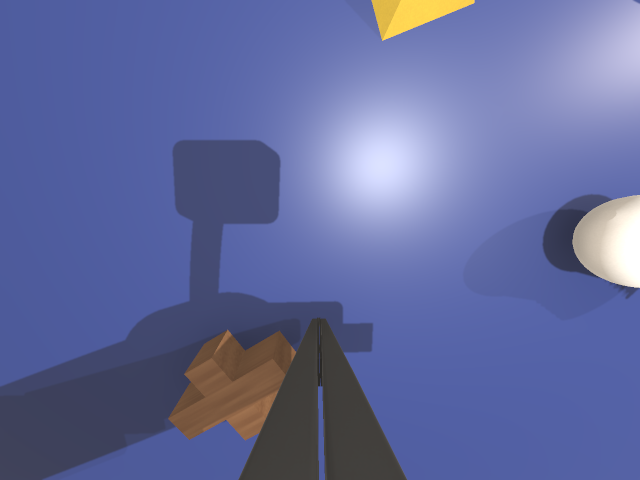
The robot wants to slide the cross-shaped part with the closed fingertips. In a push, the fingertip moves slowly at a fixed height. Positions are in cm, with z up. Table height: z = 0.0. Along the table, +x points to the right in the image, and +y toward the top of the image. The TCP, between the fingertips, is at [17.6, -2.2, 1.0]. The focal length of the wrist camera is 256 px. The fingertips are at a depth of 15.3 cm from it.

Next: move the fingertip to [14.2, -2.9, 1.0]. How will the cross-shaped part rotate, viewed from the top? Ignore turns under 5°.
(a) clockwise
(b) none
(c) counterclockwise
c
